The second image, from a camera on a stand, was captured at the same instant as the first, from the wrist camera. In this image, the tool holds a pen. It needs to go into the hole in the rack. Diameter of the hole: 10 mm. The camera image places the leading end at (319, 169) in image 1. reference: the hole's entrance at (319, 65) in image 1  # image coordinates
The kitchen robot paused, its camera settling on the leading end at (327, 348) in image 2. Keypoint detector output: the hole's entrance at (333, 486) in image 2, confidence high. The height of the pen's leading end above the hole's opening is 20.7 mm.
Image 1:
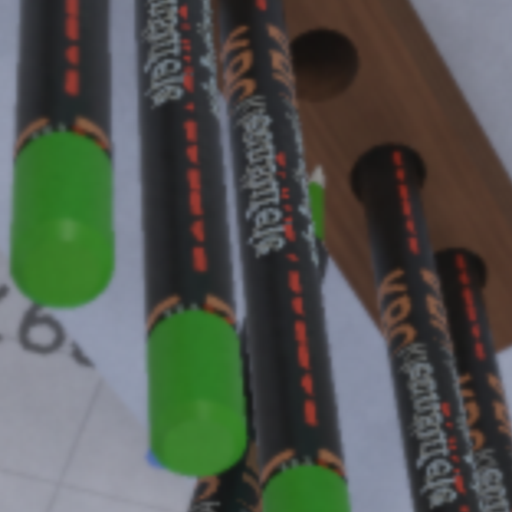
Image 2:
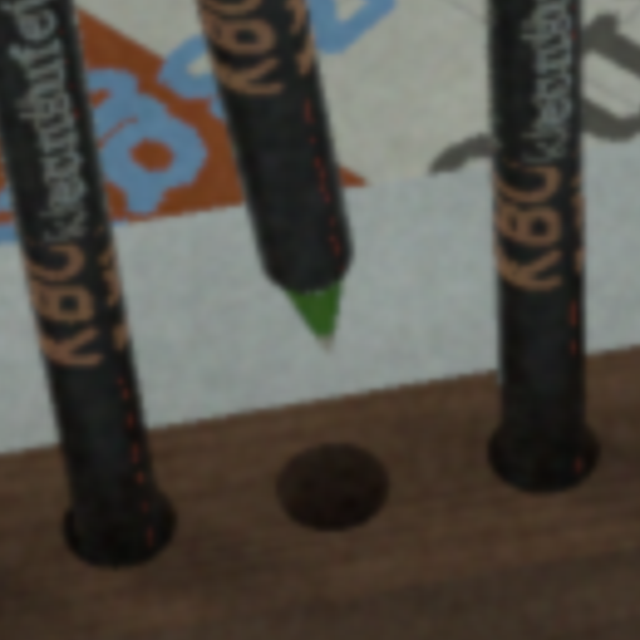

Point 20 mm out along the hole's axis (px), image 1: (332, 153)
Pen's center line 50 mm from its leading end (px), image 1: (241, 454)
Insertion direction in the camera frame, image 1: [0.00, -0.74, 0.67]
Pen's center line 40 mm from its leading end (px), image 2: (271, 94)
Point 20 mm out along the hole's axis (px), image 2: (317, 336)
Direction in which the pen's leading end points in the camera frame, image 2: [0.03, 0.36, 0.93]
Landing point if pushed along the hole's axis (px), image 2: (343, 504)
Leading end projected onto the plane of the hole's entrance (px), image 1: (306, 77)

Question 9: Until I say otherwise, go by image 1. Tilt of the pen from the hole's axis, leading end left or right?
Right

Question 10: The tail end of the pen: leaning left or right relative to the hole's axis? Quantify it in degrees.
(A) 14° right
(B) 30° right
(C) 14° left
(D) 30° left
C

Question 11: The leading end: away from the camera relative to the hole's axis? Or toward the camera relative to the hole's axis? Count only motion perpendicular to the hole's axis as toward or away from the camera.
Away

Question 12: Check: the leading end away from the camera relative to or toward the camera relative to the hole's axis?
Away

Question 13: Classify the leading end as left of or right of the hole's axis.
Left

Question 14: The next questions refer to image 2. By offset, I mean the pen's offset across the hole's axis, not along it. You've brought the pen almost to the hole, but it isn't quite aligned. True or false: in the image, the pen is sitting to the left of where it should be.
False
